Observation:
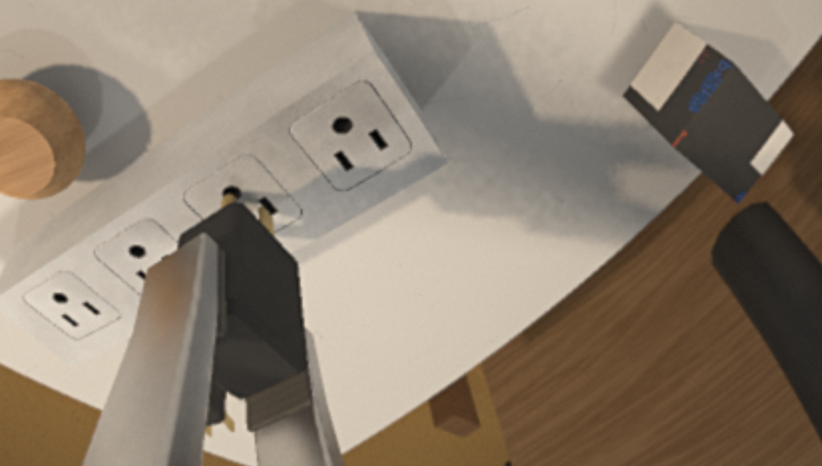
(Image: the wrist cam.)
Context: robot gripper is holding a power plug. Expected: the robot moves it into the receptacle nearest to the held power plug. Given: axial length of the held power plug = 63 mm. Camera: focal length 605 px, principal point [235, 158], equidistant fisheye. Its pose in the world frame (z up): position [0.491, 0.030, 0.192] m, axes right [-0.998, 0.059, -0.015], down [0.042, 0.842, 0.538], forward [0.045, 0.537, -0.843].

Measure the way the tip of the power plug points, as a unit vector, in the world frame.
[0.00, 0.05, -1.00]
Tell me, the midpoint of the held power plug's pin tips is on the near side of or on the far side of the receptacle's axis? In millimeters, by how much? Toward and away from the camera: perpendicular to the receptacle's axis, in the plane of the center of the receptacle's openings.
0.7 mm to the far side
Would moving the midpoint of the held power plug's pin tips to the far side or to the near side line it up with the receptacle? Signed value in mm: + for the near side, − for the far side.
0.7
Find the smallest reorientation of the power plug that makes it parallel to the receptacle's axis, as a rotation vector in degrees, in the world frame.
[-3, 0, 0]
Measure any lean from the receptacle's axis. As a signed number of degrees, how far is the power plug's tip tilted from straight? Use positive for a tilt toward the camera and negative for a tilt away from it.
-2.9°
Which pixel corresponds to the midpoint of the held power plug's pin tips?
[240, 212]
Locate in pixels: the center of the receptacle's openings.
[243, 205]
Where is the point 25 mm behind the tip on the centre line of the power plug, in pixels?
[239, 261]
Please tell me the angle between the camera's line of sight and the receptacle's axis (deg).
37.1
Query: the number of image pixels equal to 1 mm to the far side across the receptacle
2.5
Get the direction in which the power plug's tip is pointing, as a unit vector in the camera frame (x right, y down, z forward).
[0.02, -0.50, 0.87]
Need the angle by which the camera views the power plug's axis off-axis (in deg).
34.8
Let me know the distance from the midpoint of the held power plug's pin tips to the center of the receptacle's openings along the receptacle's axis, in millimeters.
2.6
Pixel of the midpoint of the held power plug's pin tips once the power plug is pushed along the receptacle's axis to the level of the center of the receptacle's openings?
[240, 207]
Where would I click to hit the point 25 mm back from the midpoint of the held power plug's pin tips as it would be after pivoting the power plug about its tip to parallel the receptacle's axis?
[239, 264]
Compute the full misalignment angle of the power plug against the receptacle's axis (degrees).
2.9
